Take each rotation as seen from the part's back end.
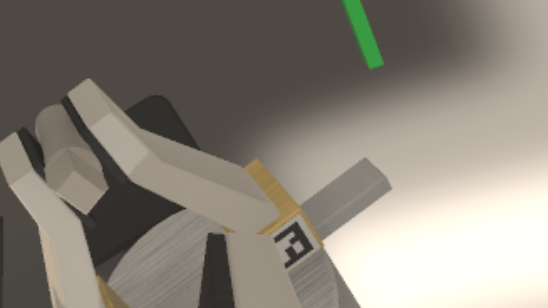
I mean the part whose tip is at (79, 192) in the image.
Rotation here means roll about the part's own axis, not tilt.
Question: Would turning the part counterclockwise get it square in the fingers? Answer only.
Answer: Yes

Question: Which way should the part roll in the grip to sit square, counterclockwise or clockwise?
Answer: Counterclockwise
